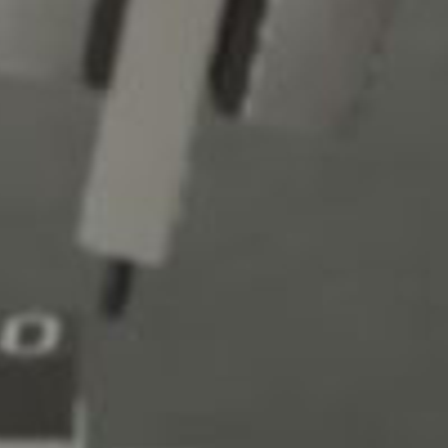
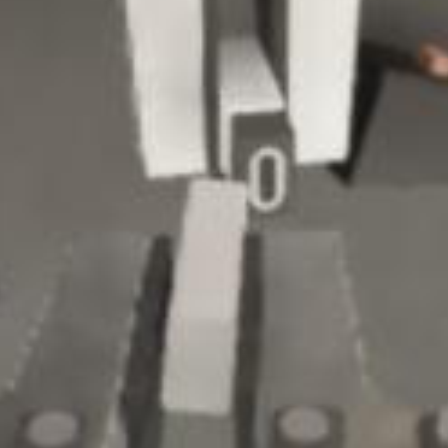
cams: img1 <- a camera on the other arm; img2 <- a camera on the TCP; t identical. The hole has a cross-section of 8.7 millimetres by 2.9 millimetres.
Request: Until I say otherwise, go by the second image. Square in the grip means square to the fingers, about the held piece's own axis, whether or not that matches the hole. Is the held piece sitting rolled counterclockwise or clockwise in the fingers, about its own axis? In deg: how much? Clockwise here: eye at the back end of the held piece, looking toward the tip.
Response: clockwise, 7 deg

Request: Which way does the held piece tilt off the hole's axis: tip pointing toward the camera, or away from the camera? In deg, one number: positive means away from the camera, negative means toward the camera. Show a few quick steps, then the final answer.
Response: Tip at [217, 196]
30 mm back along its center line: [205, 311]
If it were straight, that would be at [255, 327]
The difference has a component of 27.0 px toward the camera
At about 6.27 px/mm, that's 27.0 / 6.27 = 4.3 mm
Its back end leans asin(4.3 / 30) = 8° that way, so its tip points away from the camera
So: 8

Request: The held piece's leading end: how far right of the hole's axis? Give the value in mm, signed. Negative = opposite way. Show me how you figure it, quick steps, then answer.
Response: Tip at [217, 196], hole at [267, 179]
Gap along the axis ≈ 2.9 mm
Pushed straight in, it lands at [214, 185]
Its miss has a component of 51.8 px left
Scale that way ≈ 6.73 px/mm
Offset = 51.8 / 6.73 = 7.7 mm
So: -7.7

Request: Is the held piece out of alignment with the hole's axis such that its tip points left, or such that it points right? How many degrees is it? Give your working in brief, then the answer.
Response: Tip at [217, 196]
30 mm back along its center line: [205, 311]
If it were straight, that would be at [255, 327]
The difference has a component of 42.6 px left
At about 8.1 px/mm, that's 42.6 / 8.1 = 5.3 mm
Its back end leans asin(5.3 / 30) = 10° that way, so its tip points right
So: right, 10 deg
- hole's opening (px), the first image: [30, 334]
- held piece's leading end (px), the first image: [113, 303]
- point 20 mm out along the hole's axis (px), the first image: [24, 127]
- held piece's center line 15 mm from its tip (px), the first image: [145, 155]
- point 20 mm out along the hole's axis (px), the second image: [295, 257]
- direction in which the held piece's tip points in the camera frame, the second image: [-0.01, -0.37, 0.93]
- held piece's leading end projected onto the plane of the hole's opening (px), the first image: [113, 332]

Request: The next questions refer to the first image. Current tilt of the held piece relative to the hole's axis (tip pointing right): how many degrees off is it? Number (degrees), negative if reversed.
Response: -12

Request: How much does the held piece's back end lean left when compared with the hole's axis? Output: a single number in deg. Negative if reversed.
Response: -12
